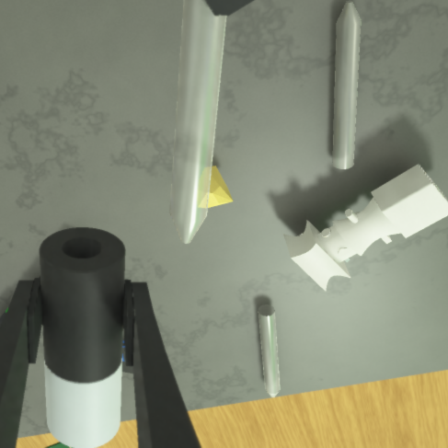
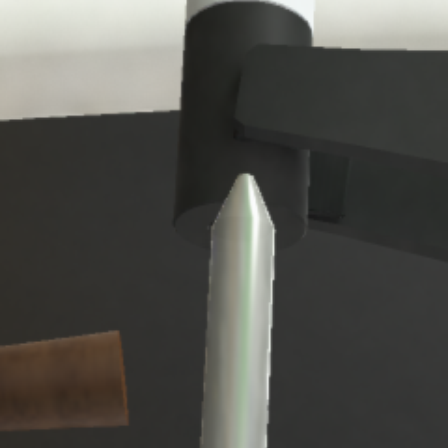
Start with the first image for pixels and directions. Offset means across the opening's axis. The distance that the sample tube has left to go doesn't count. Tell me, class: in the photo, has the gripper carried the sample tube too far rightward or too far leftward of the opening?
It has carried it too far rightward.
